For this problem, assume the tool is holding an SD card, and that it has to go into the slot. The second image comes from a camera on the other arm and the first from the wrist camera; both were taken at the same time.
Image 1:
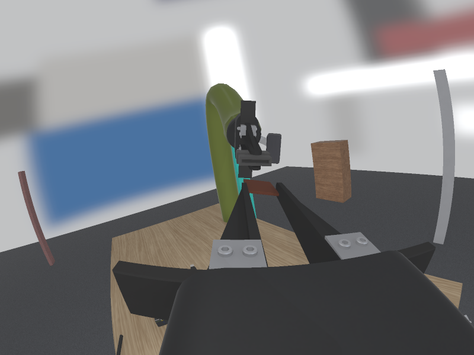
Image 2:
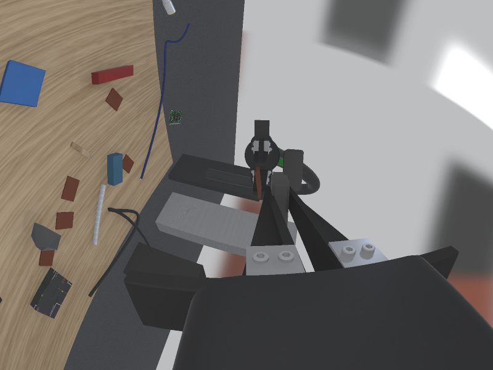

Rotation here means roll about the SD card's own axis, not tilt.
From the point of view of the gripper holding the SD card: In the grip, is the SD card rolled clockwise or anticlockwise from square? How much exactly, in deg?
clockwise, 8°
